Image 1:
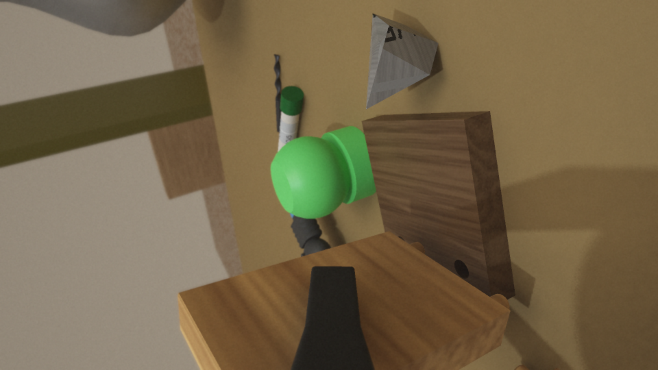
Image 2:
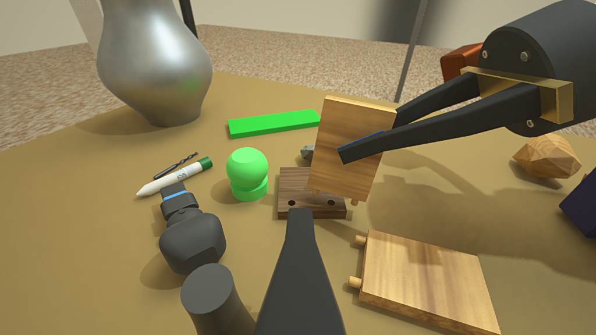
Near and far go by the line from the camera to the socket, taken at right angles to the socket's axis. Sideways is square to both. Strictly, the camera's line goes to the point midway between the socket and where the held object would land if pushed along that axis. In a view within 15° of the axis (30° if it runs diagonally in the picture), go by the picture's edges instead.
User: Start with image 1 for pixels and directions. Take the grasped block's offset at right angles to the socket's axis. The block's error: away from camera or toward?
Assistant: Toward the camera.
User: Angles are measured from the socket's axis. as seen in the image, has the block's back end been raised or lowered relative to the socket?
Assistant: it's been raised.
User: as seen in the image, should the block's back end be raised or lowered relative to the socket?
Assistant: it should be lowered.
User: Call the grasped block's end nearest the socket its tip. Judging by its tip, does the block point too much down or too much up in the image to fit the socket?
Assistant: down
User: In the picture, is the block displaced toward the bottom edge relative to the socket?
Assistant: Yes
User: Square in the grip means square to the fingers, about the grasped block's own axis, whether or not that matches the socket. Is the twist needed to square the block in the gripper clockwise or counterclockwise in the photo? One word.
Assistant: counterclockwise
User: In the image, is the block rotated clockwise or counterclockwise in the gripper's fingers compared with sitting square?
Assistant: clockwise
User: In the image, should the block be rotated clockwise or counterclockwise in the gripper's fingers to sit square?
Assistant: counterclockwise
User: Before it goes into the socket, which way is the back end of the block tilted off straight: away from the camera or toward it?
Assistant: The back end is tilted 12° toward the camera.
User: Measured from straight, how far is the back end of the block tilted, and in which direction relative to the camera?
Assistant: 12°, toward the camera
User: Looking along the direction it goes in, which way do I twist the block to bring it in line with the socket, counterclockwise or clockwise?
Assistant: Twist it 16° counterclockwise.
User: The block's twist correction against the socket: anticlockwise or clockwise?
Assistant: The twist correction is anticlockwise.
